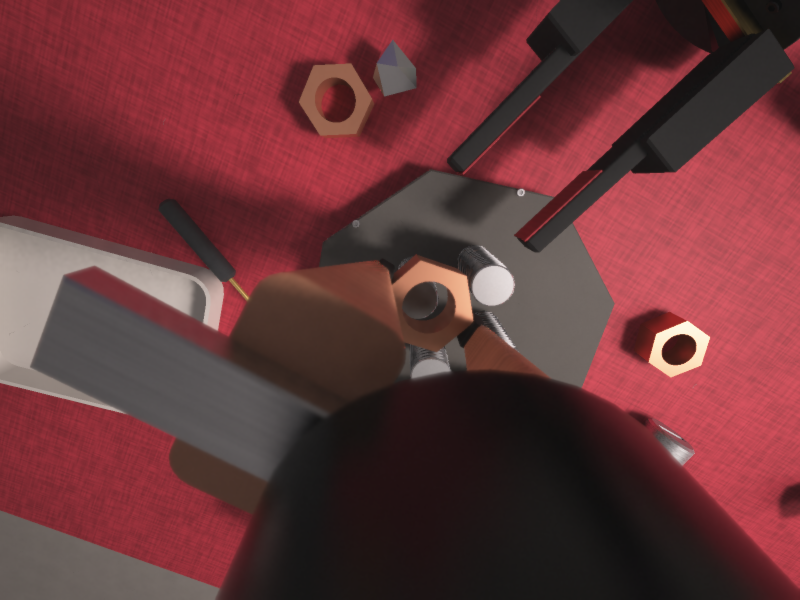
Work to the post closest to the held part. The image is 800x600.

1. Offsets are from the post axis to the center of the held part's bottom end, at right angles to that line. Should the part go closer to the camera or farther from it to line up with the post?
Farther
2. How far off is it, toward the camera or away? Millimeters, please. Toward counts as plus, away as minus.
+3.5 mm
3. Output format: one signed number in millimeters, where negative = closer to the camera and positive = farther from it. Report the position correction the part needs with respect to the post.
3.5
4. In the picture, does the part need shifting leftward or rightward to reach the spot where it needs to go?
It needs shifting leftward.
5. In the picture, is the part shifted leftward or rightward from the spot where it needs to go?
It's shifted rightward.
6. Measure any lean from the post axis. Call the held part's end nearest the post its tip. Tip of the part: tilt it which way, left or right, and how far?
5° to the right
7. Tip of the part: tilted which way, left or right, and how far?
5° to the left
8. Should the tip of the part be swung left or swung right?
It should be swung right.
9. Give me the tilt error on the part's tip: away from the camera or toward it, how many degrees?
Away from the camera, 3°
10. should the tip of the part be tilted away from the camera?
no
